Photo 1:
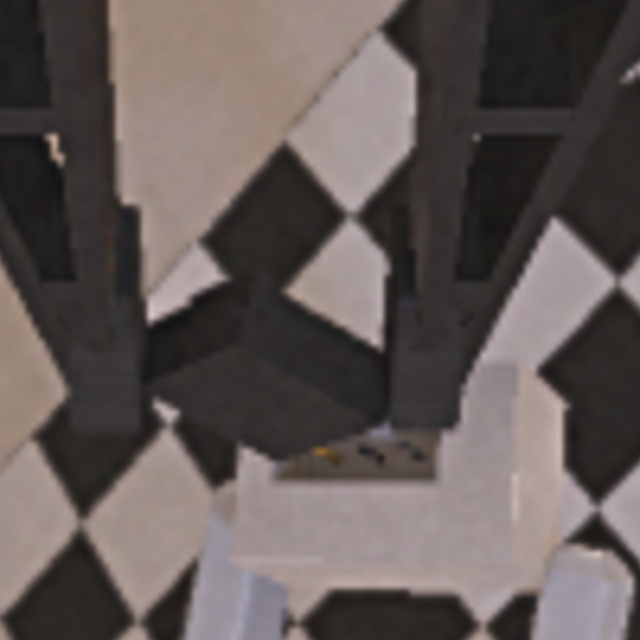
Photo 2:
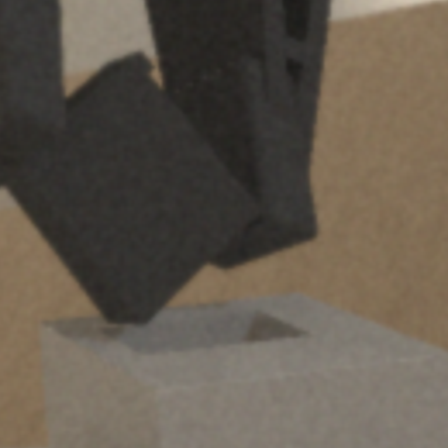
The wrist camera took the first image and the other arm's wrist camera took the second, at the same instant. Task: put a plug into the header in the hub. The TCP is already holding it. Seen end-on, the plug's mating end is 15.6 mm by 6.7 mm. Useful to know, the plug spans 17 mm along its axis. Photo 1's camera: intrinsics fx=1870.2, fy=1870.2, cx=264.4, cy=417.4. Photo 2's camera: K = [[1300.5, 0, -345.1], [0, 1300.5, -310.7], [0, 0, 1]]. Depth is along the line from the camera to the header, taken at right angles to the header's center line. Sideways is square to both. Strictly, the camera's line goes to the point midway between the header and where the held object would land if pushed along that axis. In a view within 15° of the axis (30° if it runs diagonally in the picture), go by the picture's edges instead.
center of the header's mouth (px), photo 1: (355, 443)
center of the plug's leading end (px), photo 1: (337, 414)
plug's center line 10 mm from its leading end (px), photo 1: (250, 365)
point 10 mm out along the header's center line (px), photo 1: (314, 418)
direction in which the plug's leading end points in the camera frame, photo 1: [0.78, 0.42, 0.47]
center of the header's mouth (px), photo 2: (203, 331)
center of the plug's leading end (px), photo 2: (186, 269)
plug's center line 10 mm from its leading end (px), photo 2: (109, 171)
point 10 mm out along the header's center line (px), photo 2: (190, 211)
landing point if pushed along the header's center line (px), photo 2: (191, 326)
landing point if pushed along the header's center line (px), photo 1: (356, 426)
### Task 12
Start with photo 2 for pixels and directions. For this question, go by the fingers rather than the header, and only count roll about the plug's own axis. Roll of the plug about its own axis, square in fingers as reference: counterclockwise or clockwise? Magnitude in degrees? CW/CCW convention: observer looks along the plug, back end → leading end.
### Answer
21 degrees clockwise
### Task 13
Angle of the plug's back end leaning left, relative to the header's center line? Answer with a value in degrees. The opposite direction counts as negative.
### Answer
35
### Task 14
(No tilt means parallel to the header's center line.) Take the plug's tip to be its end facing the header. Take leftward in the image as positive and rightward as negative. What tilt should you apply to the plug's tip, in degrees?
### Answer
35°
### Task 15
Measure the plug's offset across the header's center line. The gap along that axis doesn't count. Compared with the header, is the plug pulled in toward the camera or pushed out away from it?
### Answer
Pushed out
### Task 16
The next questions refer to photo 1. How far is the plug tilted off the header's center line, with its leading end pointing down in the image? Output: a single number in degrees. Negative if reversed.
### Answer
17
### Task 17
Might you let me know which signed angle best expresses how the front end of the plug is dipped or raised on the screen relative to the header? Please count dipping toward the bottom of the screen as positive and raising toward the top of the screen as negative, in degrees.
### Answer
+17°
